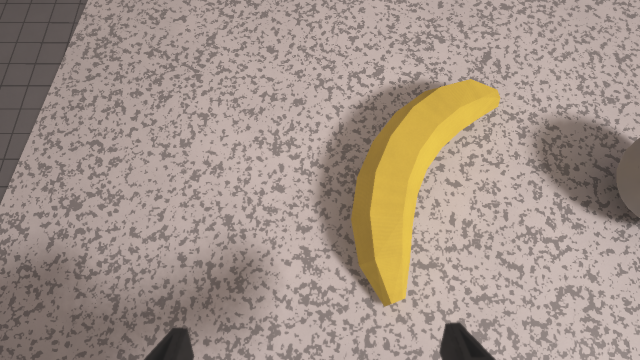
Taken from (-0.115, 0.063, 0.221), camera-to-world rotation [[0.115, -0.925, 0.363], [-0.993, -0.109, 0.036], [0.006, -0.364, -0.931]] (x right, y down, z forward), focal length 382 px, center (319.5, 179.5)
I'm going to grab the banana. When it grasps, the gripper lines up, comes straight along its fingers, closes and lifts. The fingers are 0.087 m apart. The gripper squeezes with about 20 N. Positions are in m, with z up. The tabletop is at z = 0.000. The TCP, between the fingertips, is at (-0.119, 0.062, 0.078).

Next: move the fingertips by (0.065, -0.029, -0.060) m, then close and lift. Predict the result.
It's held firmly, and lifts cleanly.
